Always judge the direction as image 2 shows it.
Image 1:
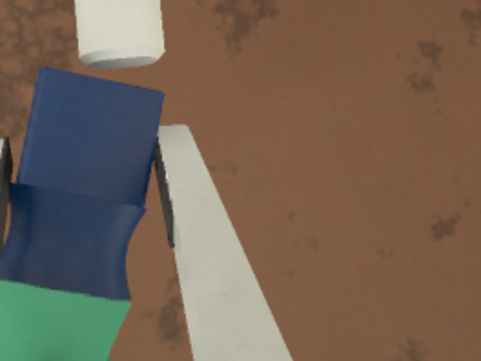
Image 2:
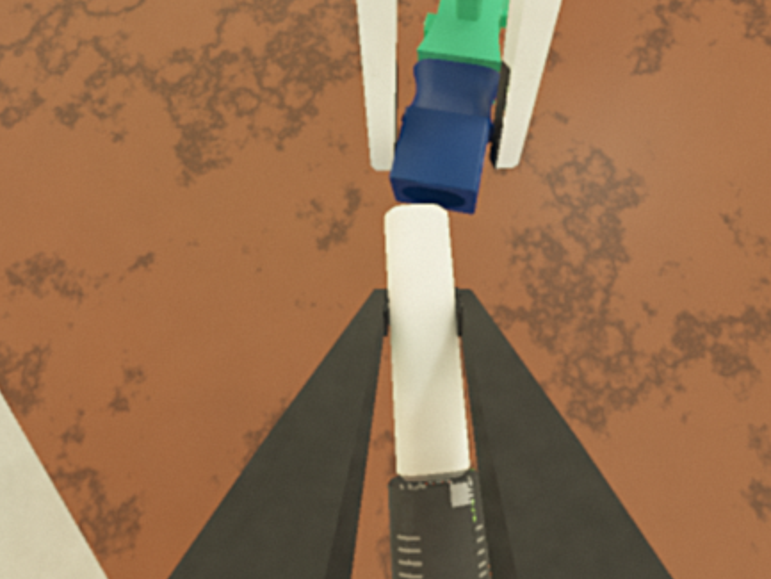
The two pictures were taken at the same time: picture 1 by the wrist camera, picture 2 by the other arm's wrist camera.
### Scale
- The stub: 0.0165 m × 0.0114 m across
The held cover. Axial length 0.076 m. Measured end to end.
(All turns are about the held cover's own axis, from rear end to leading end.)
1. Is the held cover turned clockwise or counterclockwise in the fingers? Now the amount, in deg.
Counterclockwise, 9°

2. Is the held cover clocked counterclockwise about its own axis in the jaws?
Yes
